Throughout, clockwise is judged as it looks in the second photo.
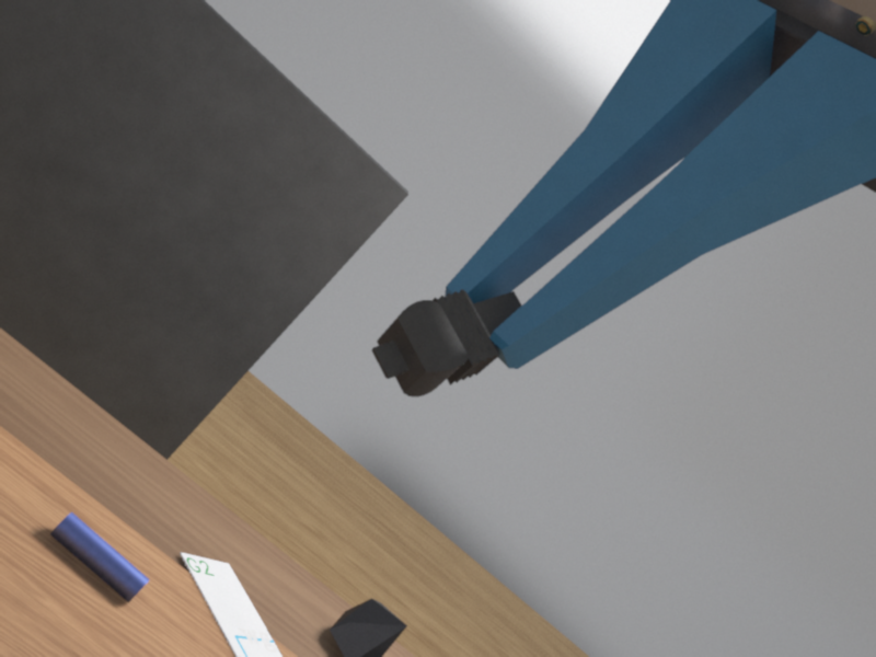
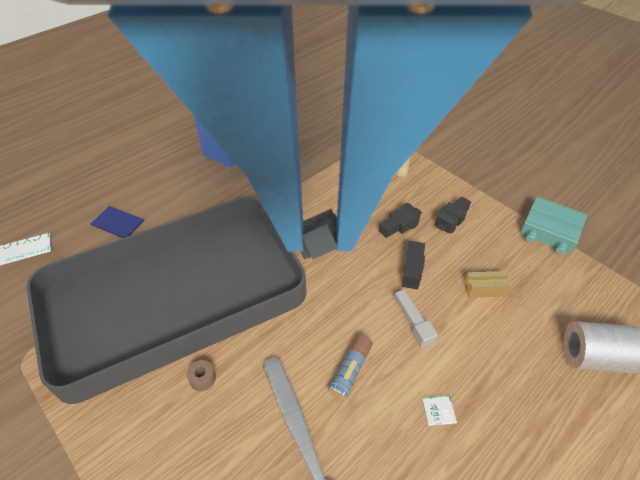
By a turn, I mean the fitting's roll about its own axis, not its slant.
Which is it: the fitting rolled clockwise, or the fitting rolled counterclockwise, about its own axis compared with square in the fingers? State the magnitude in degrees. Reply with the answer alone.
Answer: 24° counterclockwise
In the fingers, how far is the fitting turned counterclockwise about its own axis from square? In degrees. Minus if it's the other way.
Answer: 24
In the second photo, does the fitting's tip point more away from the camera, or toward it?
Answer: away
